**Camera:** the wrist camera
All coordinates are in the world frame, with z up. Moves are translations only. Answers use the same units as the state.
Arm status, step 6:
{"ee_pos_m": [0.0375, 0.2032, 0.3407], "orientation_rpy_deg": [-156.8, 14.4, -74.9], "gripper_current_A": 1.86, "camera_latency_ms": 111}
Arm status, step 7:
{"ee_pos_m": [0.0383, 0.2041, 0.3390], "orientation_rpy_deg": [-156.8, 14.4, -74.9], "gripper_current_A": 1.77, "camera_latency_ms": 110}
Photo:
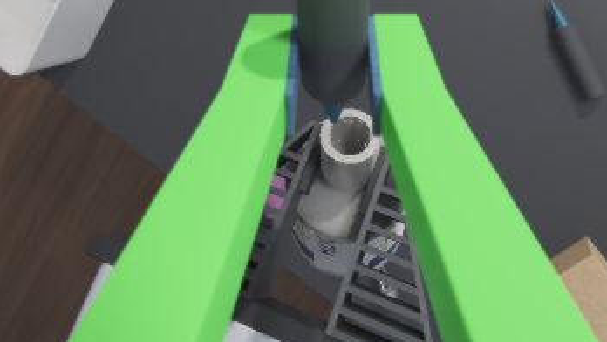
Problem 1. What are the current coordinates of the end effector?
[0.0383, 0.2041, 0.3390]
